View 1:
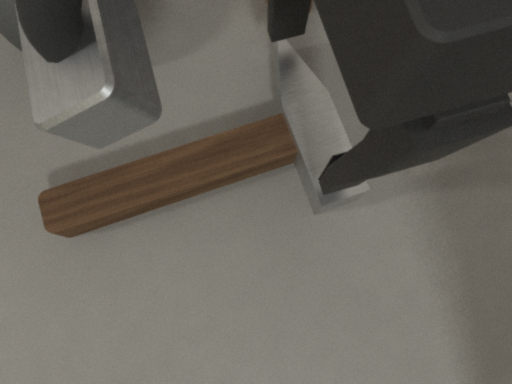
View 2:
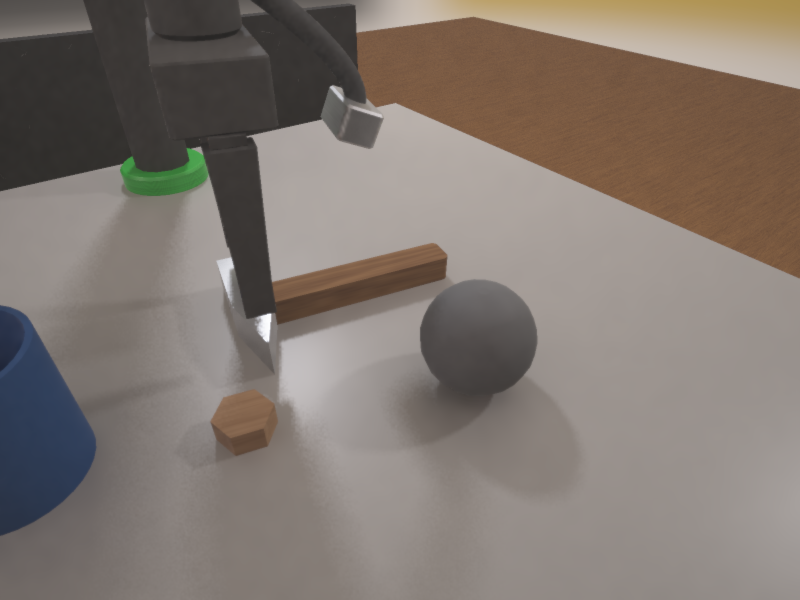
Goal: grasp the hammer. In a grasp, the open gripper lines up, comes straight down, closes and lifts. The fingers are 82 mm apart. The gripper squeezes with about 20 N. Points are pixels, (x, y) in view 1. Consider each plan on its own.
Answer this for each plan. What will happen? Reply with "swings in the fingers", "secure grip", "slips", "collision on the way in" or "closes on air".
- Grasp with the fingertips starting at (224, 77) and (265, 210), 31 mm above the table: closes on air
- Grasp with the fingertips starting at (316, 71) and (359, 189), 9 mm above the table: collision on the way in
